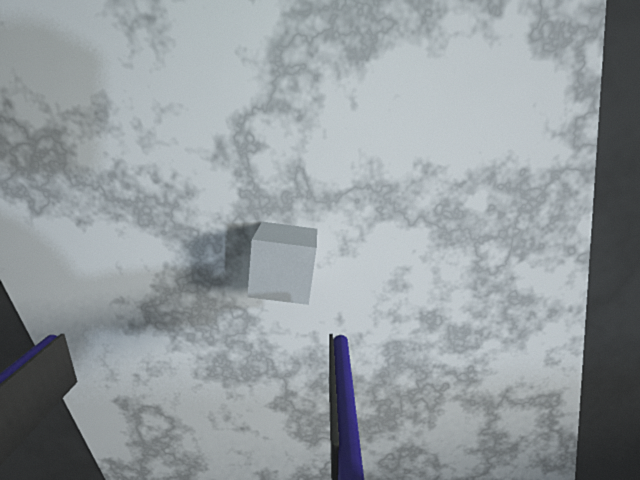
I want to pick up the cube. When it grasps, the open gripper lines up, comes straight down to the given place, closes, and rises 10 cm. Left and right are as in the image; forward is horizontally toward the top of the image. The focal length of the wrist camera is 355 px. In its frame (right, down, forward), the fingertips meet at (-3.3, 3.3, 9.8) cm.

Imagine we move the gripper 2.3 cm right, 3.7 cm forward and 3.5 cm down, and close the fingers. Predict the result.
The fingers miss it, and close on air.

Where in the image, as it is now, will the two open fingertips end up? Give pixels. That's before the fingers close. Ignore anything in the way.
(185, 198) and (398, 197)

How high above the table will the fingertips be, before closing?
1.3 cm
